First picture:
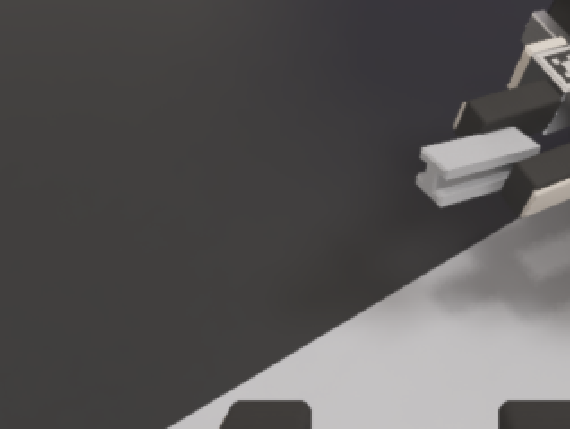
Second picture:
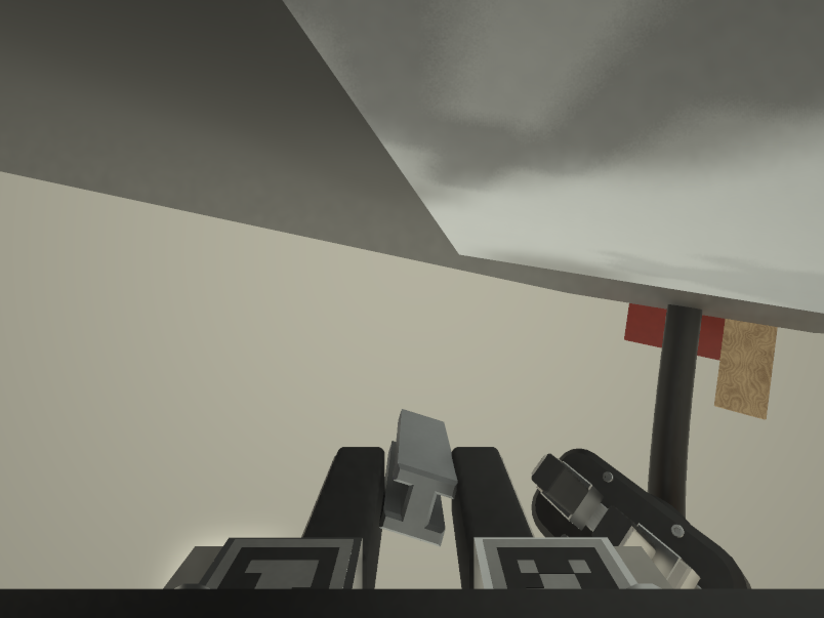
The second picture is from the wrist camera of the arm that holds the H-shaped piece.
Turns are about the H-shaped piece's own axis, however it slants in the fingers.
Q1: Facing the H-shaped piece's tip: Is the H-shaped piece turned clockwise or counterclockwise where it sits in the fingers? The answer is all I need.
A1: Counterclockwise
